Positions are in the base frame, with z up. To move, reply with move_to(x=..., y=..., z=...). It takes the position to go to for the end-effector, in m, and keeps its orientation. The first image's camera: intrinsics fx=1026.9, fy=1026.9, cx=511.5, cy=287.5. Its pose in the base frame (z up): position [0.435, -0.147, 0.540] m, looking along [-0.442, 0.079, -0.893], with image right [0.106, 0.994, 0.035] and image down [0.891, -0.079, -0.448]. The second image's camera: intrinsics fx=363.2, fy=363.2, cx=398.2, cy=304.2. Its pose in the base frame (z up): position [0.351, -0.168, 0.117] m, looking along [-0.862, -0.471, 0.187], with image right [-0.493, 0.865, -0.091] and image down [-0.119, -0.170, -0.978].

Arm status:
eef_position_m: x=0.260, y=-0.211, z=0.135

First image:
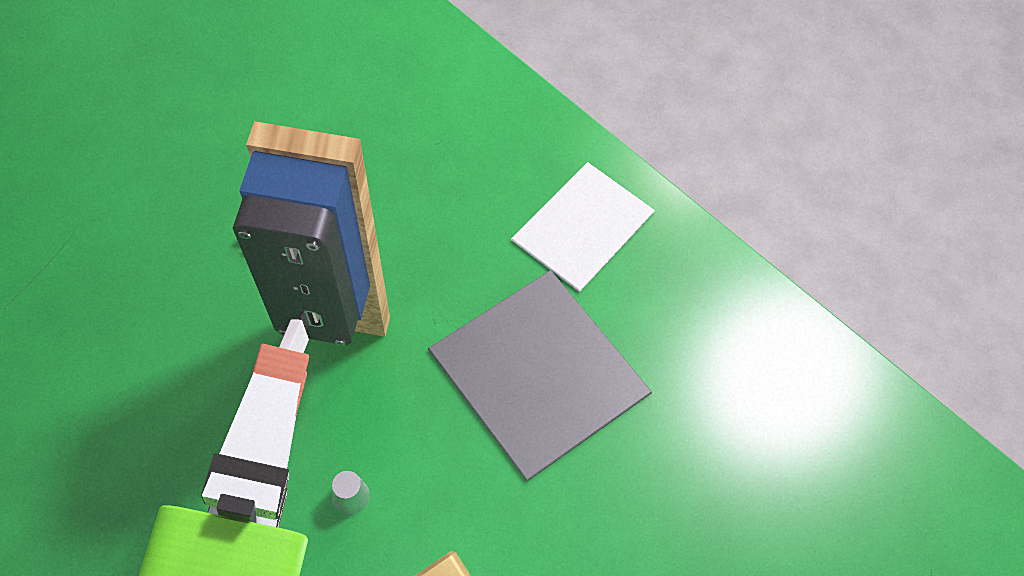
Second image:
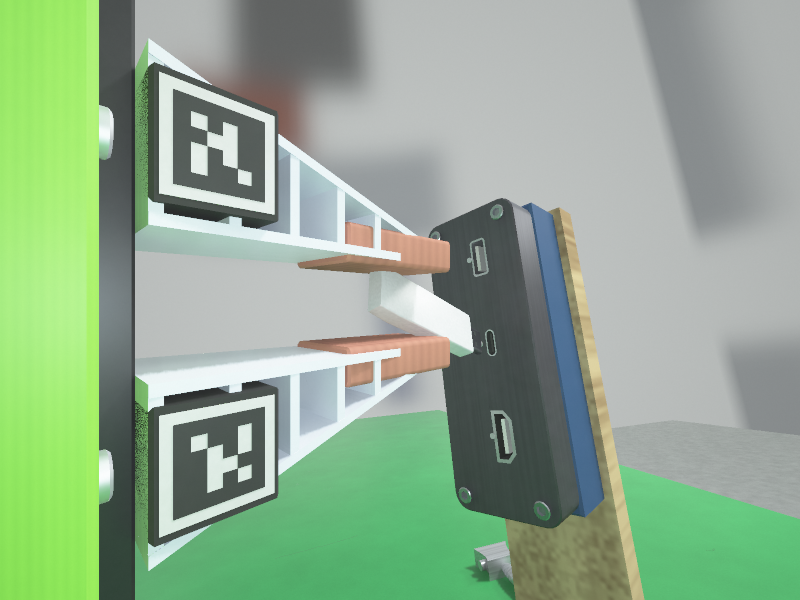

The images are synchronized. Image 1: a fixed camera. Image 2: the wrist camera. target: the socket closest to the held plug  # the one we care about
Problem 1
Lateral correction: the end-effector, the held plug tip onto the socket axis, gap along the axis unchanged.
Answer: move_to(x=0.259, y=-0.214, z=0.135)
